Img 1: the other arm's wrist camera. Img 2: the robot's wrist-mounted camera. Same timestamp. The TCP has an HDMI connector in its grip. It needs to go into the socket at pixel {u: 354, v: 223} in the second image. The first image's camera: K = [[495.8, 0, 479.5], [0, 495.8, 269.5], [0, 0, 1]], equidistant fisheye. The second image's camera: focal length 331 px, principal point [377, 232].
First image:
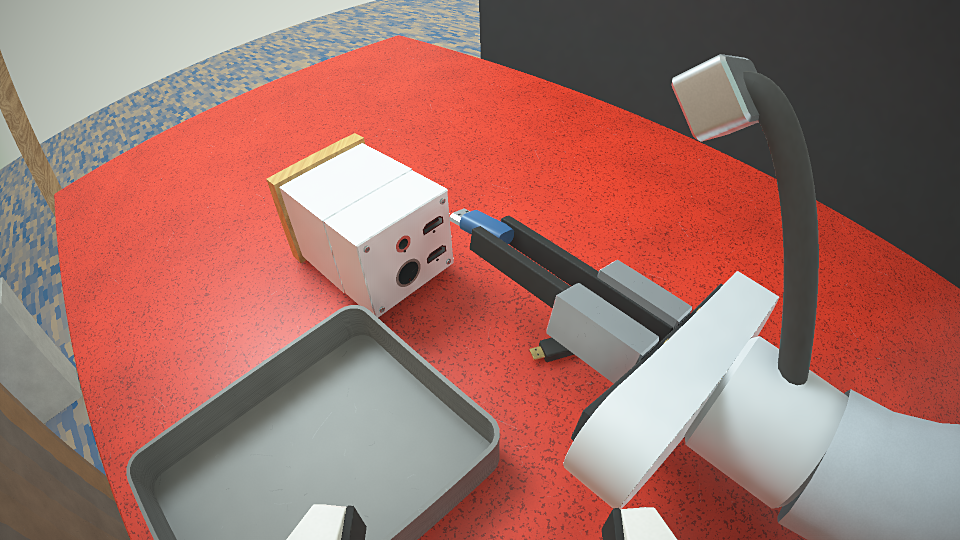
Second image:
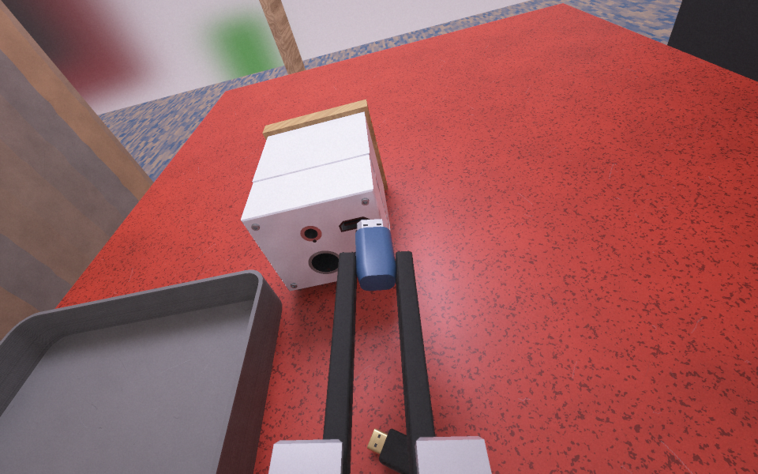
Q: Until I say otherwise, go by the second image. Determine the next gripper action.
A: Tilt the HDMI connector's back end 3° away from the camera, pivoting on its tip. Turn it 12° counterclockwise, as seen from its back end. Move the HDMI connector 0.9 cm left and 1.0 cm away from the camera. Then push it straight in.
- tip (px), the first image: [457, 213]
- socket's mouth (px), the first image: [433, 224]
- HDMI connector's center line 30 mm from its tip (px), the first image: [495, 233]
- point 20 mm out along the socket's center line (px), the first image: [456, 238]
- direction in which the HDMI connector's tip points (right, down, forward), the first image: [-0.73, -0.42, 0.54]
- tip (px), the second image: [371, 223]
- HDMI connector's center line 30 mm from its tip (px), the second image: [376, 268]
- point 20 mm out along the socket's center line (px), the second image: [356, 251]
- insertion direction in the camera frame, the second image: [-0.08, -0.68, 0.73]
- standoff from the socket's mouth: 1.2 cm
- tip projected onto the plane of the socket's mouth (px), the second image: [370, 207]
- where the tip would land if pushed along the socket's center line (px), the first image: [444, 206]
